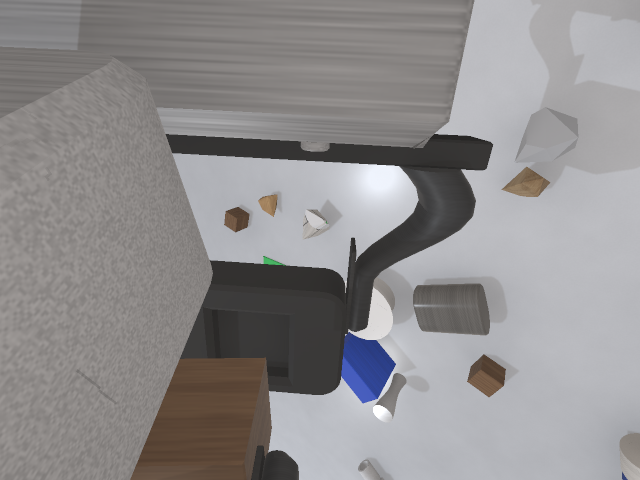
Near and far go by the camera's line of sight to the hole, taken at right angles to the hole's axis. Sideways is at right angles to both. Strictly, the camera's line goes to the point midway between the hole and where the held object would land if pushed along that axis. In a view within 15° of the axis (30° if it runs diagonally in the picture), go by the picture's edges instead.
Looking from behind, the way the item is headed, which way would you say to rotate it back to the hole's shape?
Clockwise.
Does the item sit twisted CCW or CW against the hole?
It sits twisted 3° CCW.
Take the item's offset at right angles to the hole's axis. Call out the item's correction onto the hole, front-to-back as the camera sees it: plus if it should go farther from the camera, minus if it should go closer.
+6 mm
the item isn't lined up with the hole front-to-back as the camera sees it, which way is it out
forward, toward the camera
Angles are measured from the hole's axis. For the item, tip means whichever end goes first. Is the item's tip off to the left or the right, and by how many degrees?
The left, 4°
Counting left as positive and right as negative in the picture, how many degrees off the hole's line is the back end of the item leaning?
-4°
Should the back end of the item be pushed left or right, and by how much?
Left, 4°
